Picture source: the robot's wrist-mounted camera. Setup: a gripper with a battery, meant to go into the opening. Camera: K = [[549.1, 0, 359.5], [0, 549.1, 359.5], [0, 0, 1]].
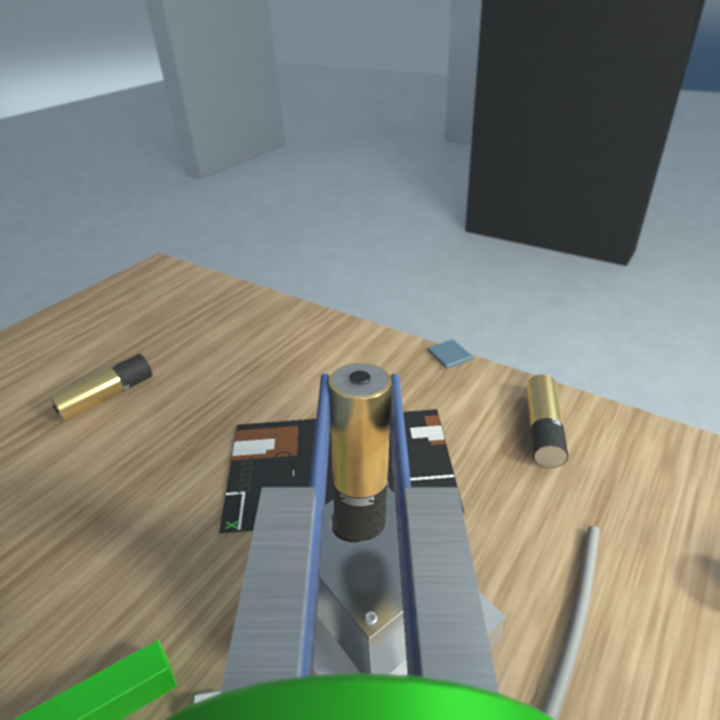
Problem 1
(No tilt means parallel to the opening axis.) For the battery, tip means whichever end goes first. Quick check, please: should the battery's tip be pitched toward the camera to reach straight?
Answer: No
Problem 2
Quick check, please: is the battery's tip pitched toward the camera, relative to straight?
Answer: Yes
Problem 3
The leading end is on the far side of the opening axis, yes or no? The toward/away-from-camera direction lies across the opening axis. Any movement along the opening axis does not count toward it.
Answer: No
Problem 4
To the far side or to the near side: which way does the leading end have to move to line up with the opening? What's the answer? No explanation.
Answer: Far side
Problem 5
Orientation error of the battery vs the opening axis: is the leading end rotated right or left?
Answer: Left
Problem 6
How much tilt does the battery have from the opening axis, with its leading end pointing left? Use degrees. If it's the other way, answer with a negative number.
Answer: 3
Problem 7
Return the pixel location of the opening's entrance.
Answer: [354, 521]
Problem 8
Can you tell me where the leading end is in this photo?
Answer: [359, 520]
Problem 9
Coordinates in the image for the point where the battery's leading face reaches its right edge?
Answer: [385, 519]
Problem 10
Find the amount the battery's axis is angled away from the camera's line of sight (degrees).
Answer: 41
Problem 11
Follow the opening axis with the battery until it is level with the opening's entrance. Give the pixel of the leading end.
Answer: [361, 547]
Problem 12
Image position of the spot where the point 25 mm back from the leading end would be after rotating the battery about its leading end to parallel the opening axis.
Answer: [357, 479]
